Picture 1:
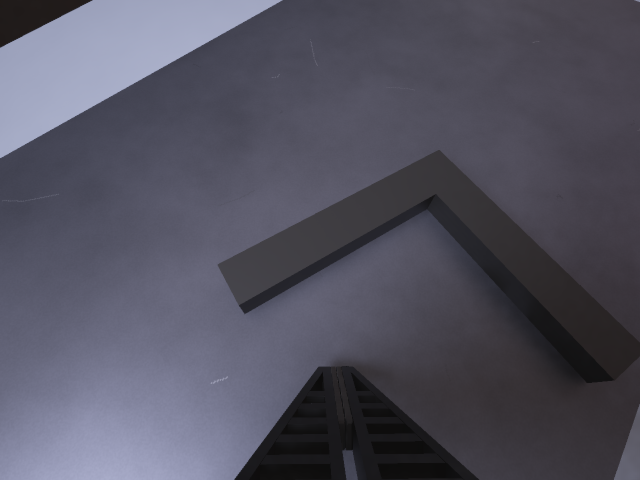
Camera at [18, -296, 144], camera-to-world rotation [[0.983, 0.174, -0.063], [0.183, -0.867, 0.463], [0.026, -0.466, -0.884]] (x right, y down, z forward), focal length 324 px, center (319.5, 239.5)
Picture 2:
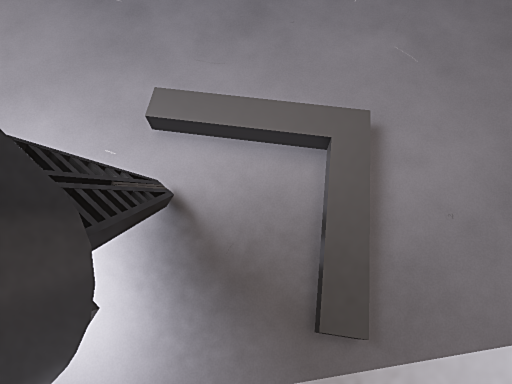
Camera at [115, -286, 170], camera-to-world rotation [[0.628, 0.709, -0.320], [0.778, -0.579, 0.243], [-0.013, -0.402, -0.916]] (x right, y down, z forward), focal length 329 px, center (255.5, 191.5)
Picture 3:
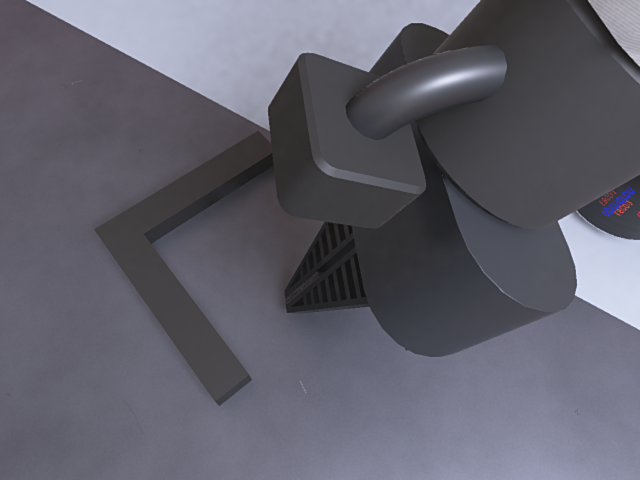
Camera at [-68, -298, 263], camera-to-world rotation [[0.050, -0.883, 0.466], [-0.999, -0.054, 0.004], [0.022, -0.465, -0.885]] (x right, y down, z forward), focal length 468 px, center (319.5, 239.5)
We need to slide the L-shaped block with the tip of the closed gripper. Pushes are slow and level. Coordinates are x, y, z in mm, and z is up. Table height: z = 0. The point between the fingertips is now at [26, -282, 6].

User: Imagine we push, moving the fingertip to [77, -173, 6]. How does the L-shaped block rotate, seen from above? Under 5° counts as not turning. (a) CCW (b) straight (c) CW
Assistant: b
